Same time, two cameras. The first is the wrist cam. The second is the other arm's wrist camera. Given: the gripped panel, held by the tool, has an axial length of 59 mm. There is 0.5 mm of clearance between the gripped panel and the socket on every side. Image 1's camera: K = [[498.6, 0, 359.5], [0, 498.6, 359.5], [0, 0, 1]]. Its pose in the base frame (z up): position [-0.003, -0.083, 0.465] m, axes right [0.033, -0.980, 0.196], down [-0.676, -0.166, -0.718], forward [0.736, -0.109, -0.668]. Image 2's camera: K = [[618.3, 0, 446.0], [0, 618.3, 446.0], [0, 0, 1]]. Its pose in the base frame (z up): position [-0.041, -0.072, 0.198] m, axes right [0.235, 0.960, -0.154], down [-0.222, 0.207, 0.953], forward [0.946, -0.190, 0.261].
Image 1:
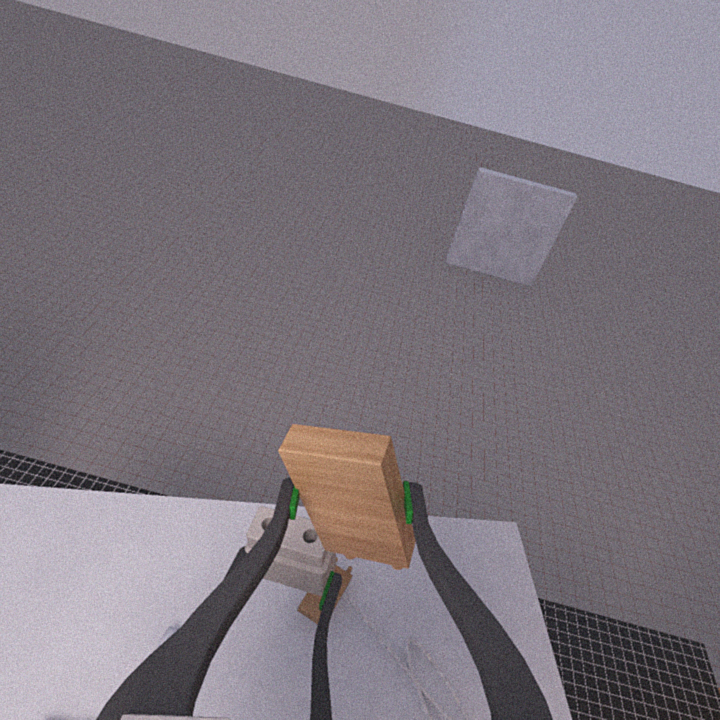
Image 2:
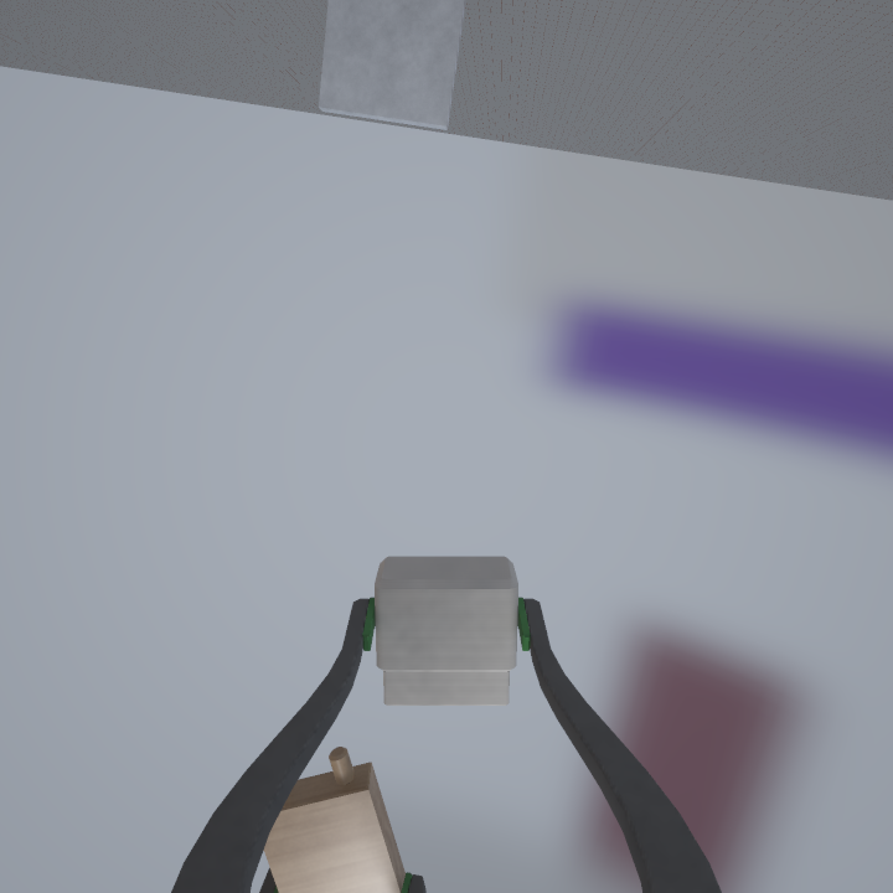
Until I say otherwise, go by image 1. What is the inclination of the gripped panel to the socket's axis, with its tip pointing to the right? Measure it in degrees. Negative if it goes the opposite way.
13
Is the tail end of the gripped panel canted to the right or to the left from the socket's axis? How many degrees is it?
Left, 13 degrees
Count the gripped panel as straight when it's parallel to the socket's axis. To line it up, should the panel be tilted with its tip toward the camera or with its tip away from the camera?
Tilt it 4° with its tip away from the camera.
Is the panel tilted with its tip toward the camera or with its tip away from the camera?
It's tilted 4° with its tip toward the camera.
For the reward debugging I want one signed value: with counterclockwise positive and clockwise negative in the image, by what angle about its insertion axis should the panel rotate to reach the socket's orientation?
3°
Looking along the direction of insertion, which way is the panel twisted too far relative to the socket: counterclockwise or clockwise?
clockwise
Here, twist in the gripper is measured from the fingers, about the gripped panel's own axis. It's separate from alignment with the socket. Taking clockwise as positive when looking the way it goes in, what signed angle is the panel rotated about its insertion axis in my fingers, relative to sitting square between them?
17°
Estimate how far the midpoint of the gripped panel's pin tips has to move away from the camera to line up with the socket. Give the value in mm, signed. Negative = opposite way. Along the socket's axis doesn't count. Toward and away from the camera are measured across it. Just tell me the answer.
18.2
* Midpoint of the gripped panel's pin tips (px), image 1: (374, 558)
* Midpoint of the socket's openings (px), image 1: (289, 530)
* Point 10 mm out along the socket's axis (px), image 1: (287, 516)
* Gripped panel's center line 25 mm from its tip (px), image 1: (359, 516)
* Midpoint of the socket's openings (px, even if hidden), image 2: (446, 689)
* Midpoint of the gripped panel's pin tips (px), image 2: (304, 759)
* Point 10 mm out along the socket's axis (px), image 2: (446, 725)
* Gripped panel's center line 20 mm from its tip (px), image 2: (327, 830)
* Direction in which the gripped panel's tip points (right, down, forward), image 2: [-0.23, -0.95, -0.20]
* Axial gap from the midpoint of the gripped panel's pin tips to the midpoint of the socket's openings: 13.2 mm
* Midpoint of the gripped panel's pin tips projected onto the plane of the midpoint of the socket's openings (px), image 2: (301, 710)
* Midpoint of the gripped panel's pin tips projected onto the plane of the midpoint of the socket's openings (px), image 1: (372, 576)
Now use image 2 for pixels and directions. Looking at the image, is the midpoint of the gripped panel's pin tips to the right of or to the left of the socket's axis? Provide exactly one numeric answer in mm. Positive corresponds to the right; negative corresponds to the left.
-34.2
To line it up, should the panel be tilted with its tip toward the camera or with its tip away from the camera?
Tilt it 2° with its tip toward the camera.
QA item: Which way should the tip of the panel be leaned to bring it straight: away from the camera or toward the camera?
The tip should be leaned 2° toward the camera.
